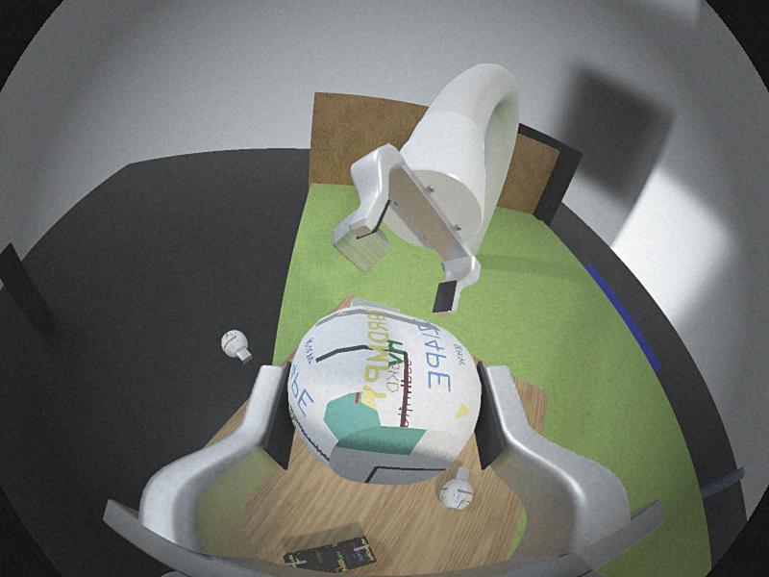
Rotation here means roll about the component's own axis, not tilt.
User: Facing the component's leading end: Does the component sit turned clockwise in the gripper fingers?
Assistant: No
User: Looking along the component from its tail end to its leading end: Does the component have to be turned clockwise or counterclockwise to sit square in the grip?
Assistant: Counterclockwise
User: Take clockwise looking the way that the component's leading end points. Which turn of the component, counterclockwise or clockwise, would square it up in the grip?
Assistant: Counterclockwise
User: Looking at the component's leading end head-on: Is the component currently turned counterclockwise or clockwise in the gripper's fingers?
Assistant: Counterclockwise
